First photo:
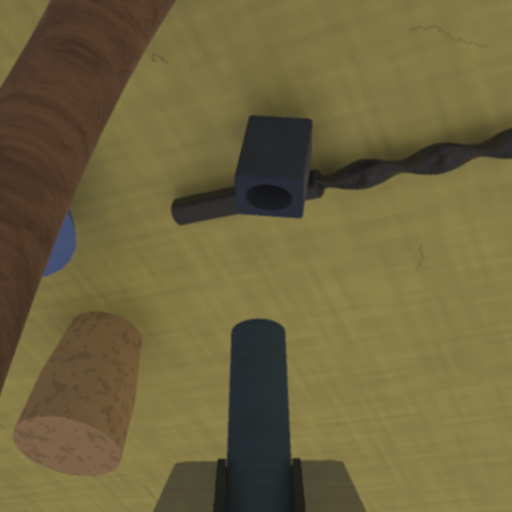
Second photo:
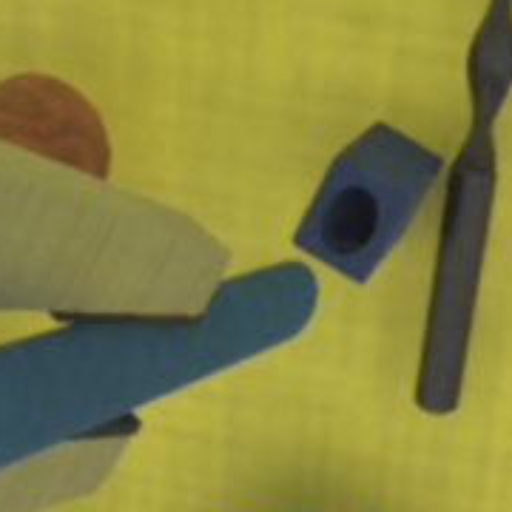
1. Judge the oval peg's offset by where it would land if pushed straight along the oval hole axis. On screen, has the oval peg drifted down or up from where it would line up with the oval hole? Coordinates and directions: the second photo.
Up

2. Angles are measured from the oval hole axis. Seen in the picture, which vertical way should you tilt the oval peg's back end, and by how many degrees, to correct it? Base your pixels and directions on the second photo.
Down, 11°

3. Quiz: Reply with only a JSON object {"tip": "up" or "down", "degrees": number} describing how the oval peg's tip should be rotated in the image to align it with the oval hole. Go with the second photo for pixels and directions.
{"tip": "up", "degrees": 11}

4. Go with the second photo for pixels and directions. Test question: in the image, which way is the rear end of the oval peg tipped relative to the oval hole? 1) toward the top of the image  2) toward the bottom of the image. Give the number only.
1

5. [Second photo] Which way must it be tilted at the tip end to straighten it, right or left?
left

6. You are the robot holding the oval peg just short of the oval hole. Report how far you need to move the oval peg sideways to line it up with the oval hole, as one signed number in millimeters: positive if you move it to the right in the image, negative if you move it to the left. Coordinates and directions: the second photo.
-2.9 mm
